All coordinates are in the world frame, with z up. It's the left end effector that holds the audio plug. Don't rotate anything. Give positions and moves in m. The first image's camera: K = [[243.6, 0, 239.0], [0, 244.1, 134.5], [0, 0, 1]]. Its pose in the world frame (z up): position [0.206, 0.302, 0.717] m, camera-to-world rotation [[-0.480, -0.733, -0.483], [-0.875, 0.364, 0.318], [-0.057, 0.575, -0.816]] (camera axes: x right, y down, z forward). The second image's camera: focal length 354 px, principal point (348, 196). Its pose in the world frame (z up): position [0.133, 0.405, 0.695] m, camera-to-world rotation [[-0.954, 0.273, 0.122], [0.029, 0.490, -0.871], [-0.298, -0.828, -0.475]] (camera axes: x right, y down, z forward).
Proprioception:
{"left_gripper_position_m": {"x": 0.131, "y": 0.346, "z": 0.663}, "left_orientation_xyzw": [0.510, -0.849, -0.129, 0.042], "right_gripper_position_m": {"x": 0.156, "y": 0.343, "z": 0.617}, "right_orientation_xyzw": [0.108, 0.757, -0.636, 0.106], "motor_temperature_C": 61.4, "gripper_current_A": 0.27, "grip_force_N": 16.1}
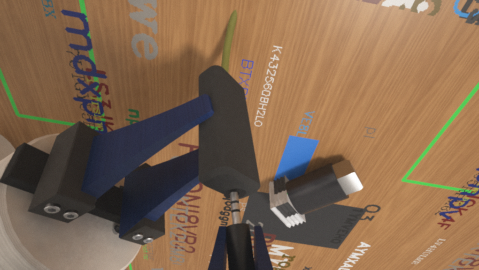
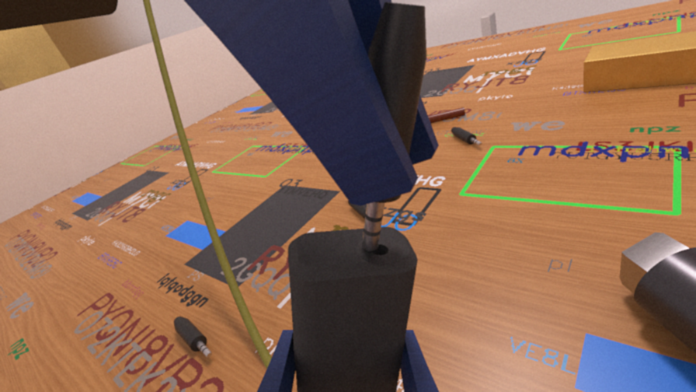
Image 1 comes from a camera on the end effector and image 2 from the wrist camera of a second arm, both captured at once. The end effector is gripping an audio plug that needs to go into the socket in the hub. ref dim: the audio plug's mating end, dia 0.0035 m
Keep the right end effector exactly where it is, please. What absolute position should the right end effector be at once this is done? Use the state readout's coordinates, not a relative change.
{"x": 0.156, "y": 0.343, "z": 0.617}
